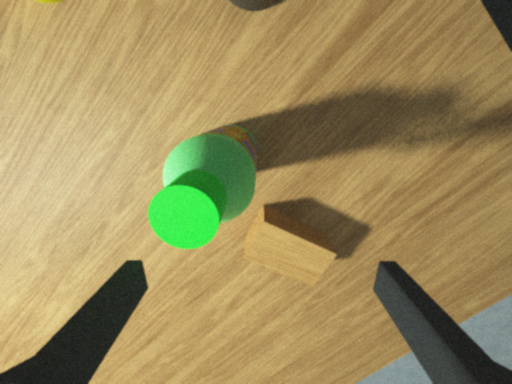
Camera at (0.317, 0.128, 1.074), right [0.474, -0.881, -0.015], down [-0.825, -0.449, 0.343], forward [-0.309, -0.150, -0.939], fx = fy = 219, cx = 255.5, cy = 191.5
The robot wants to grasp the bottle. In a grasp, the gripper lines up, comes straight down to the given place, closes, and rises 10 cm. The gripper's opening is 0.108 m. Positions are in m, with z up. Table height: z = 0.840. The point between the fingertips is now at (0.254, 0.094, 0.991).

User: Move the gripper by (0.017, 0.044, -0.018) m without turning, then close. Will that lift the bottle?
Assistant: Yes
